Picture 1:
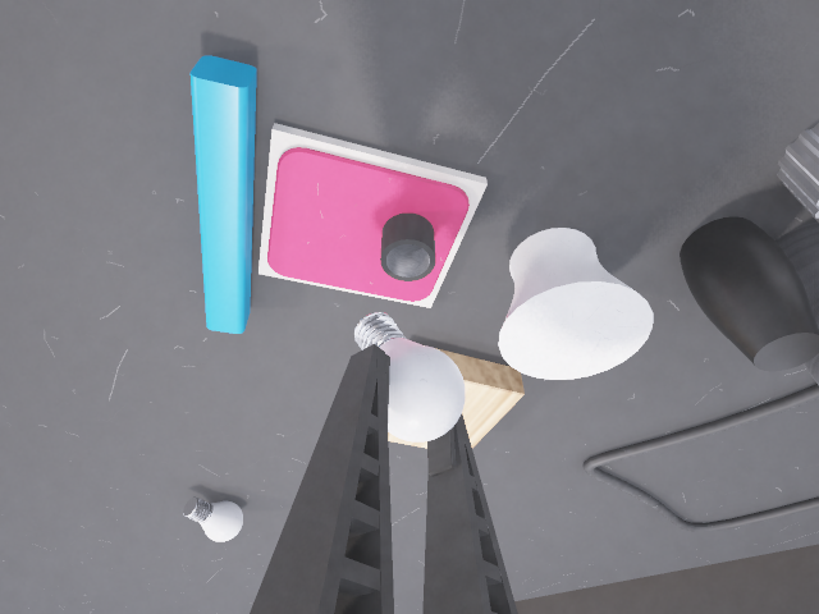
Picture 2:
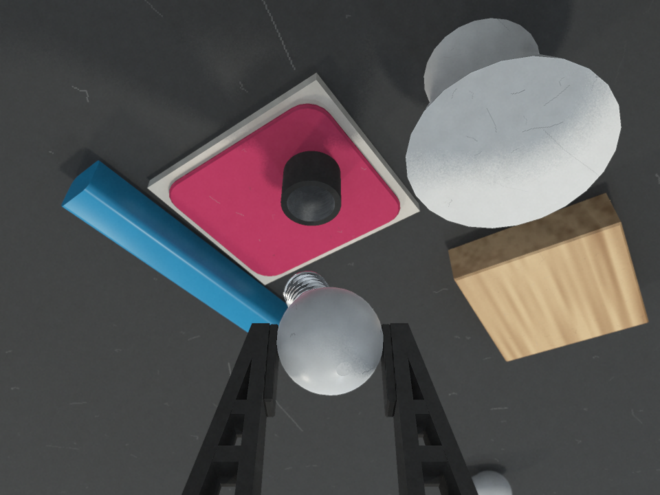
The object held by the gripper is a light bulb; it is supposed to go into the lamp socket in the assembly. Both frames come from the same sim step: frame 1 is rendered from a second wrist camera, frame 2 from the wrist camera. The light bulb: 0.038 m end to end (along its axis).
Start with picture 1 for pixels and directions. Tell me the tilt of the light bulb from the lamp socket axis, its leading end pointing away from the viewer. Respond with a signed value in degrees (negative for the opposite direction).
6

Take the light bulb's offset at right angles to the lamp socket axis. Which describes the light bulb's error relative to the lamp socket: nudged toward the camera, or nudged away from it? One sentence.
It's nudged away from the camera.

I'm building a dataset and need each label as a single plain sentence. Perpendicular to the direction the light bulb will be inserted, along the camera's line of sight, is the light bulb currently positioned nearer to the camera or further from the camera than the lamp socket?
It is positioned further from the camera.
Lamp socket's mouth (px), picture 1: [408, 261]
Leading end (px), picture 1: [372, 327]
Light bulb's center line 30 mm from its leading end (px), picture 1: [425, 403]
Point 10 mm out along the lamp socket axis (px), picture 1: [407, 284]
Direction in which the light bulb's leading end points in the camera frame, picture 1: [-0.47, -0.59, 0.66]
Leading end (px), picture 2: [305, 290]
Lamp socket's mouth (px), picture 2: [311, 204]
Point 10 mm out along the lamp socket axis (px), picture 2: [310, 229]
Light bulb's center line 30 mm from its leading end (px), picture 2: [334, 349]
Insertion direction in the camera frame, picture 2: [0.00, -0.72, 0.69]
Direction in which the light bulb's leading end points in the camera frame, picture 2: [-0.25, -0.35, 0.90]
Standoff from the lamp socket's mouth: 21 mm
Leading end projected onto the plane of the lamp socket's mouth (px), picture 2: [307, 234]
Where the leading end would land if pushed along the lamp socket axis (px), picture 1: [375, 277]

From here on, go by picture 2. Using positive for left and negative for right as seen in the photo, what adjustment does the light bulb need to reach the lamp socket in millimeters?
-1 mm

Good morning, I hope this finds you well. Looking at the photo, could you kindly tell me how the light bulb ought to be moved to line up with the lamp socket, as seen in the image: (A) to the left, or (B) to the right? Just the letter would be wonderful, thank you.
B
